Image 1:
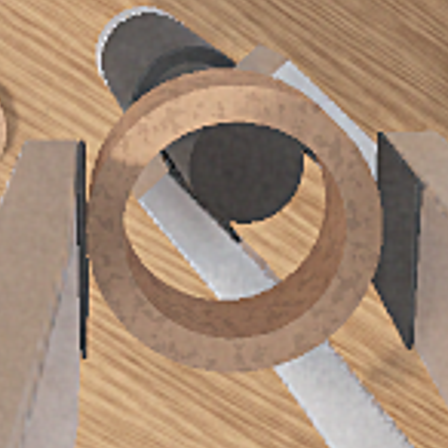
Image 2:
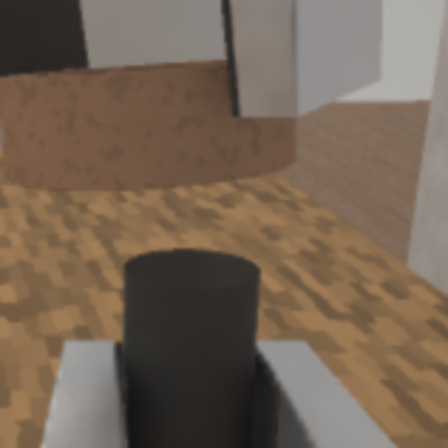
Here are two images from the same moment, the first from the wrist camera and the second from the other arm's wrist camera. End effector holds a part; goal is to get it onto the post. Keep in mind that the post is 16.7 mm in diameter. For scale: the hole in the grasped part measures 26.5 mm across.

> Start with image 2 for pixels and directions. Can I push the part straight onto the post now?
Not yet. Swing the part's rear end 5 deg to the right and 4 deg toward the viewer, pivoting on its leading end. Move the part 5.6 mm to the right. Then slide it straight on.
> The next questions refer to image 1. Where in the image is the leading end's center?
[223, 202]
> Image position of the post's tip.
[246, 166]
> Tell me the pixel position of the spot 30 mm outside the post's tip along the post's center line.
[309, 235]
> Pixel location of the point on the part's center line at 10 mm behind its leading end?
[232, 226]
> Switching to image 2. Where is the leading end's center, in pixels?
[149, 168]
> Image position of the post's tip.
[191, 267]
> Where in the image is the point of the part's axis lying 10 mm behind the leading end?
[144, 84]
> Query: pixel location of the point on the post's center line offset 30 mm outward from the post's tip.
[201, 13]
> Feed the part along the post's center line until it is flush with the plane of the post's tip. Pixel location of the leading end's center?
[146, 260]
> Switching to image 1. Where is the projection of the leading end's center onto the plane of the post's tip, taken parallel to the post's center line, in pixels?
[205, 177]
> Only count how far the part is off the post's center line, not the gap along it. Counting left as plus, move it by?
-5.9 mm
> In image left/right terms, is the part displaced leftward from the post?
Yes
